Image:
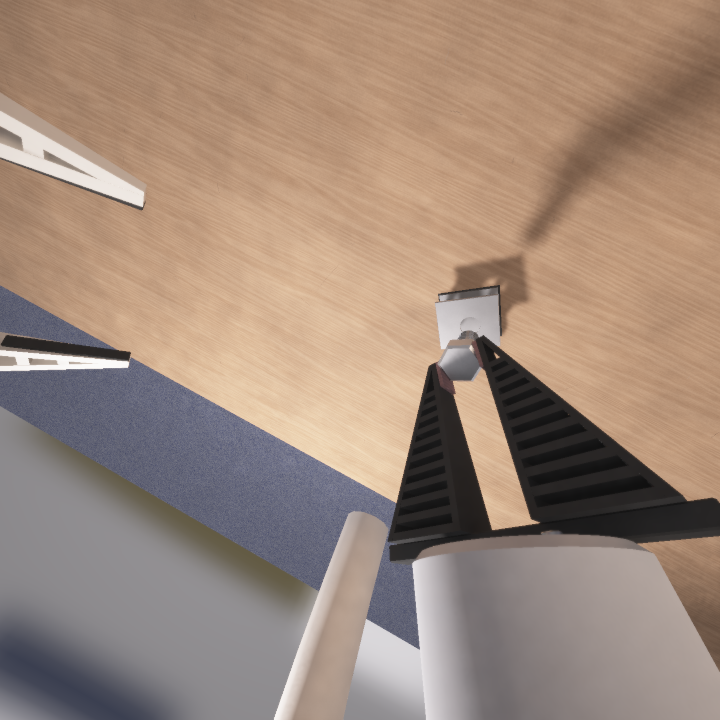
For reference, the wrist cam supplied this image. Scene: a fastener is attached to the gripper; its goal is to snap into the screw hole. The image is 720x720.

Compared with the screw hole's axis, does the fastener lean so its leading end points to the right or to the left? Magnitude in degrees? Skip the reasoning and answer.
2.4° right
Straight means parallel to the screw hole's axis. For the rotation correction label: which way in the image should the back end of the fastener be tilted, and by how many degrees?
Right, 2.4°
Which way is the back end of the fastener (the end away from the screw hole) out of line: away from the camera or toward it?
Toward it
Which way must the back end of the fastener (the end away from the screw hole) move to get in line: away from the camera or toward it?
Away from the camera
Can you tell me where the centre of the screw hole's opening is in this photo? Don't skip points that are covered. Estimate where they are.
(469, 326)
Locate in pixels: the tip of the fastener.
(468, 339)
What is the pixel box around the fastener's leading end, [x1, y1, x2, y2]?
[458, 330, 479, 348]
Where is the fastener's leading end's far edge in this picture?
(466, 348)
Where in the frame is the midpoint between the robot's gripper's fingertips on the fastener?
(460, 356)
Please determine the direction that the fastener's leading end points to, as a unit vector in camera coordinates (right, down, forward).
[0.42, -0.37, 0.83]
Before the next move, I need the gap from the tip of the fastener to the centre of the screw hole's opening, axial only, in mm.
26.2
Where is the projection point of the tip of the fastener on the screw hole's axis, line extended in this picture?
(466, 340)
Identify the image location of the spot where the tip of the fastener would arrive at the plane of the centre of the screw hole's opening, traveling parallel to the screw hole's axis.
(471, 325)
